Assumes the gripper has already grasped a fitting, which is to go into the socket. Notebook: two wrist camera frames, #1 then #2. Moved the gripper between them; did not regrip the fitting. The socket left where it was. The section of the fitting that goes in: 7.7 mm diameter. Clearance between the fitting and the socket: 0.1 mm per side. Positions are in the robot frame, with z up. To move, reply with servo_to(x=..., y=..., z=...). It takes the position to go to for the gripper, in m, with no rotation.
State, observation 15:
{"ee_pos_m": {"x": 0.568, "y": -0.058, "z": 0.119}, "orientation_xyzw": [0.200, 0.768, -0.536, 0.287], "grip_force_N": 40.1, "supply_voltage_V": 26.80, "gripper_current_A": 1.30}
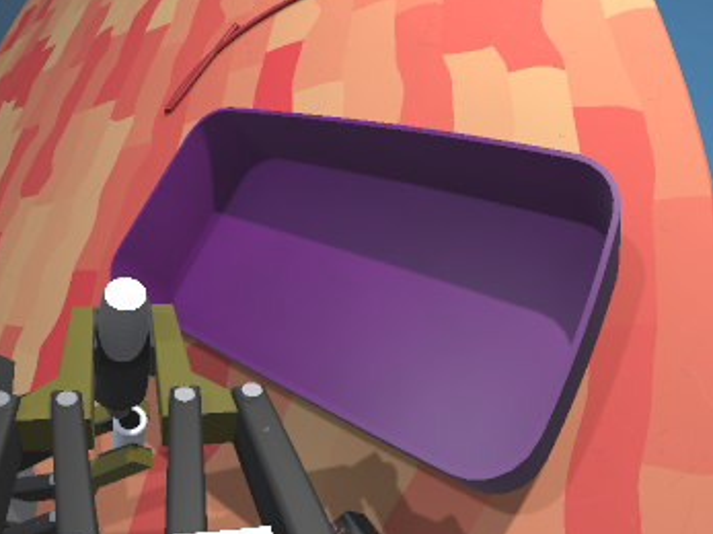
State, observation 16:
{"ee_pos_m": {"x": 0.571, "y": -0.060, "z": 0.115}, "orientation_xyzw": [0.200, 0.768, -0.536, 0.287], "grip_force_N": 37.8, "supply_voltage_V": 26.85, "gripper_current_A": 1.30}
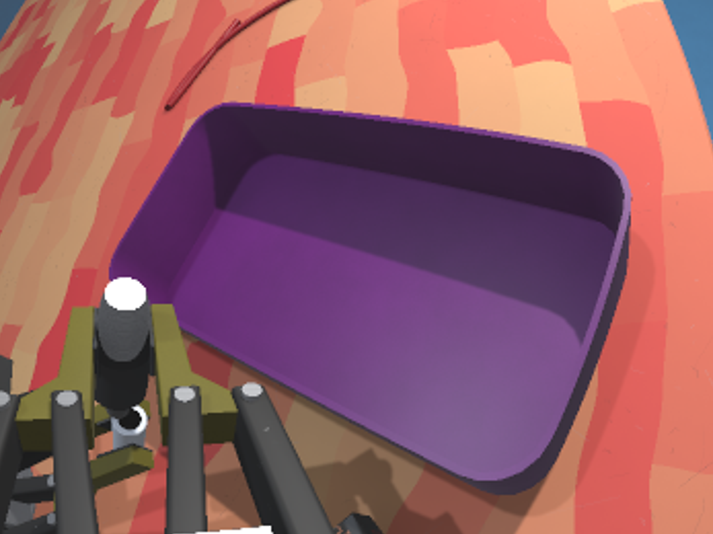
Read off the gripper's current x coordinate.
0.571 m
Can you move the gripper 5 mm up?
servo_to(x=0.571, y=-0.060, z=0.120)
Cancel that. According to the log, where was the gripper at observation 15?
{"x": 0.568, "y": -0.058, "z": 0.119}
